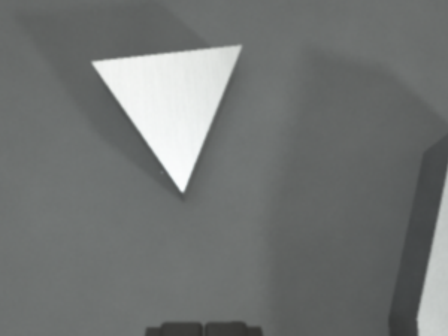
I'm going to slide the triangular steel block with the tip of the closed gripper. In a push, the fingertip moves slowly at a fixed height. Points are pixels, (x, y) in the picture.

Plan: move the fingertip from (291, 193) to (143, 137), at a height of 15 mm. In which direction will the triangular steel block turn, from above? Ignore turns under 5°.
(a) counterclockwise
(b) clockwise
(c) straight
b
